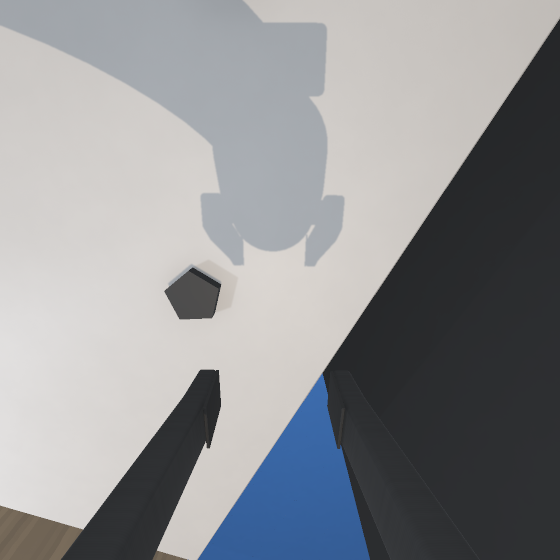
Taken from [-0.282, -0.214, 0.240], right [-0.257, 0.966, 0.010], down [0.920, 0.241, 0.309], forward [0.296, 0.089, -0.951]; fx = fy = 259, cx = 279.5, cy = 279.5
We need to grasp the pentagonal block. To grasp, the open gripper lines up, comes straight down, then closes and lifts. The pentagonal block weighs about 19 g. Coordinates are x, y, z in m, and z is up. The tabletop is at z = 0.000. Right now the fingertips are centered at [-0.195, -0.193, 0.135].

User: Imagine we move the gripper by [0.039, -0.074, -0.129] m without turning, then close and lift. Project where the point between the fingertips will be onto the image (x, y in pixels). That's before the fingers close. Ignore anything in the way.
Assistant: [193, 311]

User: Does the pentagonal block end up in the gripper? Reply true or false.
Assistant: true
